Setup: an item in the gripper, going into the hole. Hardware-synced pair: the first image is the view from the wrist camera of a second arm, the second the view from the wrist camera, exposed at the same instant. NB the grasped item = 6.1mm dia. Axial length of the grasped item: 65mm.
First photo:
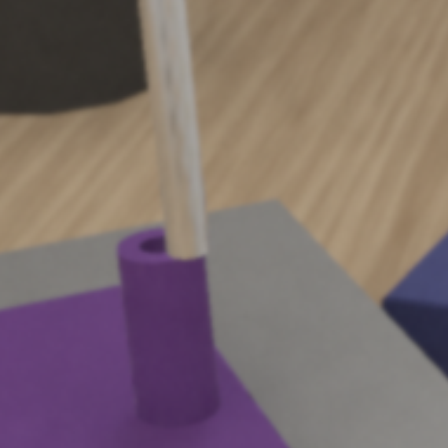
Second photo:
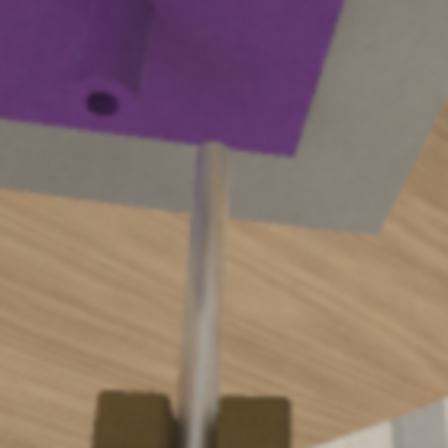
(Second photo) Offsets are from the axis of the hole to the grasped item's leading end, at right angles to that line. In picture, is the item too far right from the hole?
Yes
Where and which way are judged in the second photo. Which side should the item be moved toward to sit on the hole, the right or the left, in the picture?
left
